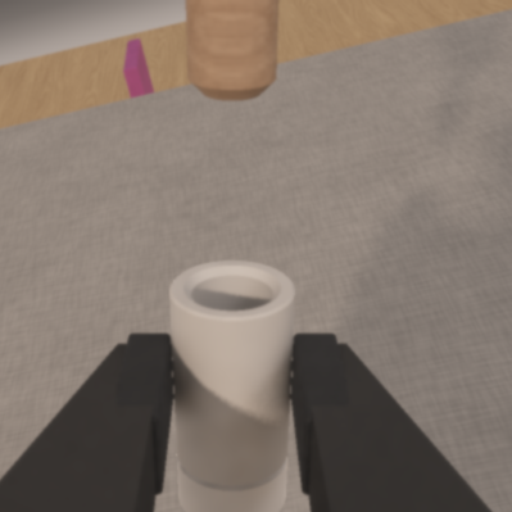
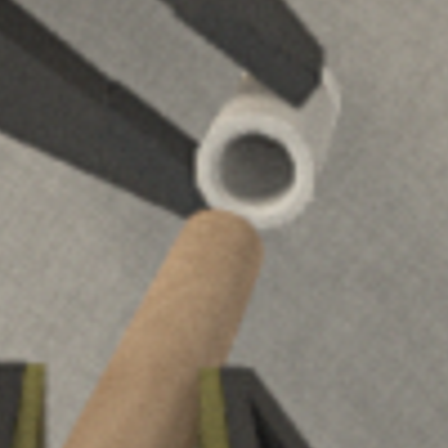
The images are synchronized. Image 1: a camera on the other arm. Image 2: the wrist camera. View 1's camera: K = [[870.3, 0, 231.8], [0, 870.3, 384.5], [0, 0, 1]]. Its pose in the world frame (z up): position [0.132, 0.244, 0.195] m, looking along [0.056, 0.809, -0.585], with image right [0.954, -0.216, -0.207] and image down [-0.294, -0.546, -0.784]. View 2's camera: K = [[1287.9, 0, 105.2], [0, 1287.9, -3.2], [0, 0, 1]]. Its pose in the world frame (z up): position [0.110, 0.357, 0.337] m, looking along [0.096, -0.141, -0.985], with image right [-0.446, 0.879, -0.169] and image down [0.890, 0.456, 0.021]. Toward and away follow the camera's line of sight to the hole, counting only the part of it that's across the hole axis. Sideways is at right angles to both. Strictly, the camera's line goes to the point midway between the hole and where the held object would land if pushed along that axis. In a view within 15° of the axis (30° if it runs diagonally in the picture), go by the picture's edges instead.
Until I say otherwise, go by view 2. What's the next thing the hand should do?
It's lined up and straight, so guide it straight in.

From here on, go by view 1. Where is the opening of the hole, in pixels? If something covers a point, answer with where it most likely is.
(232, 287)

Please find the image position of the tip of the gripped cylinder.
(232, 92)

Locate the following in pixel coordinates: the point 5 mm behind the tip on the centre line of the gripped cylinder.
(232, 54)

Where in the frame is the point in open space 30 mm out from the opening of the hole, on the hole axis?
(232, 91)

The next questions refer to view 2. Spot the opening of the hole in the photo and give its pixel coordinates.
(255, 172)

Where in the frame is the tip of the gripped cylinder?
(223, 244)

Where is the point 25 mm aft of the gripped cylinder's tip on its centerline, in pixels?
(187, 323)

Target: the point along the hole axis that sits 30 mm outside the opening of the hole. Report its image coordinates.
(223, 245)

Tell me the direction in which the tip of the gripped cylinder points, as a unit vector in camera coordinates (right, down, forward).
[0.26, -0.21, 0.94]

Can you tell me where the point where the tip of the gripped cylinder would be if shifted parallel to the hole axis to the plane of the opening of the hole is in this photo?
(255, 172)

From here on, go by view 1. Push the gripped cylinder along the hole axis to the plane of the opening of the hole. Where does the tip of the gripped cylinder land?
(232, 287)

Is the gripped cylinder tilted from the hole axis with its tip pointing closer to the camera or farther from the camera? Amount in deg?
0 degrees
